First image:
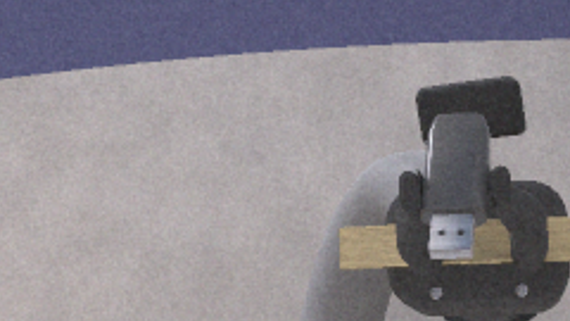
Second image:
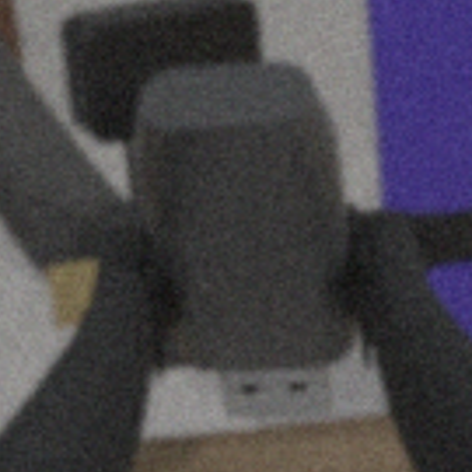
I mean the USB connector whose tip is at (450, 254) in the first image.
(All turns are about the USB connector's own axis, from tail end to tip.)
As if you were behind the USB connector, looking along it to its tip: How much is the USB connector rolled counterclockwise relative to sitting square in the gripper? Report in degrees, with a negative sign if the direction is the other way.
-4
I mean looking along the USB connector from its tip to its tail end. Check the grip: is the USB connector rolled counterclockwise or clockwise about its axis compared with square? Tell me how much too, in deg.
4° counterclockwise
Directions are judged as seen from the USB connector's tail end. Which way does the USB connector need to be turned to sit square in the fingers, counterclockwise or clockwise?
counterclockwise
